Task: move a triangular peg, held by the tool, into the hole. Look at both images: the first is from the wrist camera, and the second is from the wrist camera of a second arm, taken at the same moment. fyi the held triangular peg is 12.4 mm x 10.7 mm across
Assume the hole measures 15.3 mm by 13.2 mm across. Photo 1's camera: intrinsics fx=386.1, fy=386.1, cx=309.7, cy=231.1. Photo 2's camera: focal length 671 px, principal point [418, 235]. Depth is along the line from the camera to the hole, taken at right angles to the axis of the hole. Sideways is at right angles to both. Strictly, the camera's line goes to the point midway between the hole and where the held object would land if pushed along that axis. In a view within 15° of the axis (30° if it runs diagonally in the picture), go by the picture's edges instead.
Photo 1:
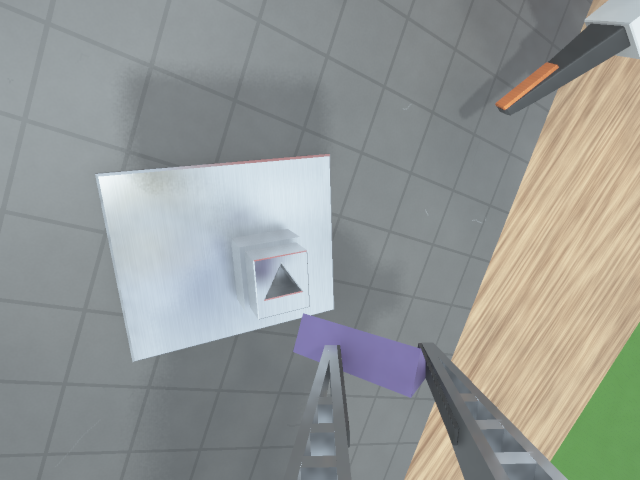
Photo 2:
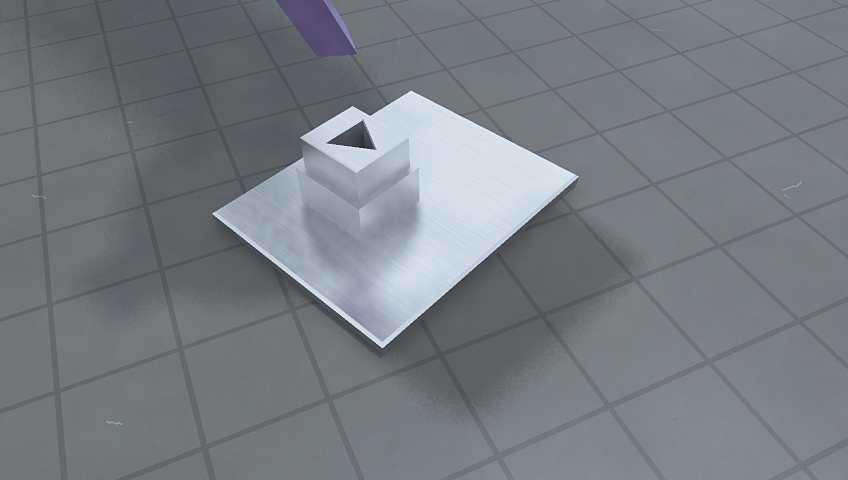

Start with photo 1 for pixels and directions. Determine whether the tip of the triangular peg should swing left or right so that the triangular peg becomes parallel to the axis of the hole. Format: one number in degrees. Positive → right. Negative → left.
24.0

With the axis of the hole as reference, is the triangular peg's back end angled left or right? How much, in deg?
right, 24.0°

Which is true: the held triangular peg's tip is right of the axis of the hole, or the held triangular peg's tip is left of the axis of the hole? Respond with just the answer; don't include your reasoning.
left

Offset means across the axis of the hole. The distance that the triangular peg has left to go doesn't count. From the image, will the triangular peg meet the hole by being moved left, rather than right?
No

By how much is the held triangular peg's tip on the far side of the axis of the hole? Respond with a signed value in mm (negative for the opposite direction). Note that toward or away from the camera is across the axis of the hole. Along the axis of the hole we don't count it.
3.0
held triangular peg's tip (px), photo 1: [304, 333]
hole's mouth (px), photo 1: [283, 285]
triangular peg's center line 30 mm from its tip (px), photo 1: [388, 361]
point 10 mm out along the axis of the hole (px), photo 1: [292, 295]
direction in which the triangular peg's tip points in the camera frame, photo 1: [-0.78, -0.11, 0.61]
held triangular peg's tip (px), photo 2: [339, 44]
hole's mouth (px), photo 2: [354, 136]
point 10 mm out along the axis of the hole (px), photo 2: [351, 108]
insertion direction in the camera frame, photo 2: [0.02, 0.70, 0.71]
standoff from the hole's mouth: 26.9 mm
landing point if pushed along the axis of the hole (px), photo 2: [348, 124]
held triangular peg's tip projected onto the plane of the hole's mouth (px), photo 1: [276, 300]

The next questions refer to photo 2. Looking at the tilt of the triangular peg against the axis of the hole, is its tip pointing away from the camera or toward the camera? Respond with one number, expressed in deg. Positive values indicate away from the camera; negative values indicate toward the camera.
20.2
